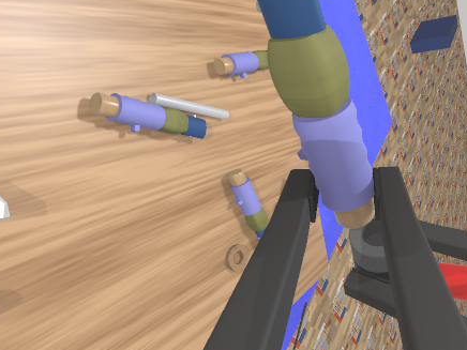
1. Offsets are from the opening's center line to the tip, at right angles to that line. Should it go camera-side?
No.

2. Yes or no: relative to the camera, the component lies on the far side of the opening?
No

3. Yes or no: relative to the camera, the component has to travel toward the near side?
No

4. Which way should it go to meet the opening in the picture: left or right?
Right

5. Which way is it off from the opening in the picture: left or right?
Left

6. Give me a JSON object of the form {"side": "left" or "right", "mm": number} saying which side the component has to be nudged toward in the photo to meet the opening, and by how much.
{"side": "right", "mm": 8.1}

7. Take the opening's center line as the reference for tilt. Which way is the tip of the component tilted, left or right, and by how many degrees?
Right, 7 degrees

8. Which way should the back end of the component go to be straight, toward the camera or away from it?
Toward the camera, by 9°.

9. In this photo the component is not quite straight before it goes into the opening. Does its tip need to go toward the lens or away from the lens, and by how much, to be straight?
Away from the lens, 9°

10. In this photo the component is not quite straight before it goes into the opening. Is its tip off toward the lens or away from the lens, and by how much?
Toward the lens, 9°
